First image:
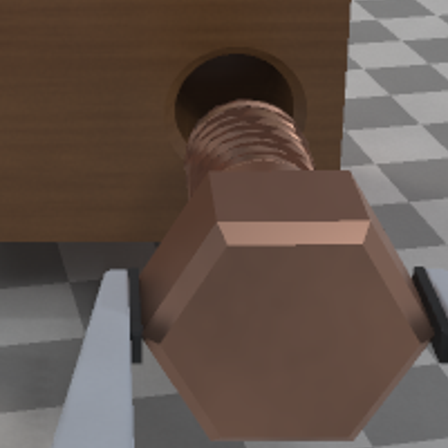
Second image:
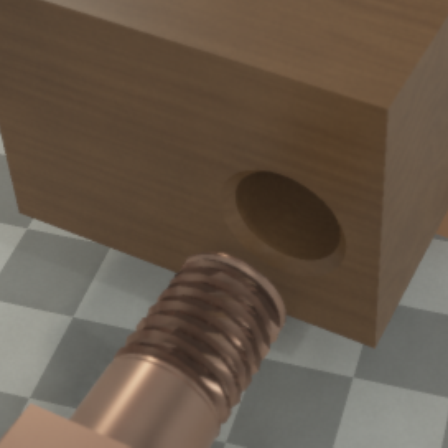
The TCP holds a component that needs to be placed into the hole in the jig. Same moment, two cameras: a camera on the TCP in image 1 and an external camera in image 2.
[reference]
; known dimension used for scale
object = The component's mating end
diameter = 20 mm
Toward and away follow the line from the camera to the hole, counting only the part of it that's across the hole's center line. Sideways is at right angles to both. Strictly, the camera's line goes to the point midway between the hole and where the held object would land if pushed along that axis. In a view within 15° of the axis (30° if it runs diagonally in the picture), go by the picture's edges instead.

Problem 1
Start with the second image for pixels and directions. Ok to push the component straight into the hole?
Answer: Yes. It's lined up and straight, so guide it straight in.
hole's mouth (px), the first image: (235, 114)
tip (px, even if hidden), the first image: (245, 153)
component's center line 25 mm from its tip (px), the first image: (262, 228)
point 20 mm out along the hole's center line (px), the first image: (247, 164)
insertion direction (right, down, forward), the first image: [0.01, -0.36, 0.93]
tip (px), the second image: (235, 292)
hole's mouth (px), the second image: (281, 224)
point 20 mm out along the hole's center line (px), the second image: (225, 308)
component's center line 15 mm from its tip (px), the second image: (188, 362)
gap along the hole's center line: 16.7 mm
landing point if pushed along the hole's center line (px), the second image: (281, 223)
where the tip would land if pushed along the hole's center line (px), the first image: (235, 113)
